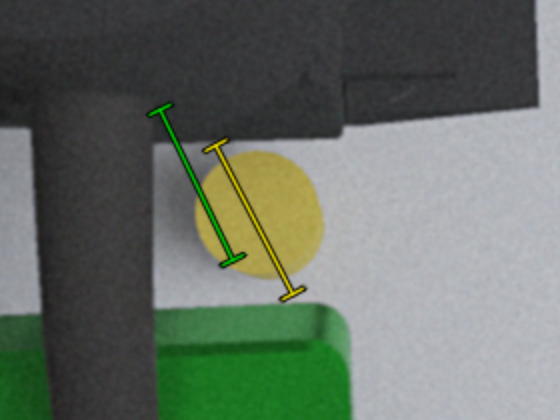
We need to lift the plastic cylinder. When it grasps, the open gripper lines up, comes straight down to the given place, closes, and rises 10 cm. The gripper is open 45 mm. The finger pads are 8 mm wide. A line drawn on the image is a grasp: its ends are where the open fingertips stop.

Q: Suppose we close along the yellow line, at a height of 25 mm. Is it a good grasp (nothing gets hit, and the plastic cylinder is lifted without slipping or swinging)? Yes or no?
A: Yes
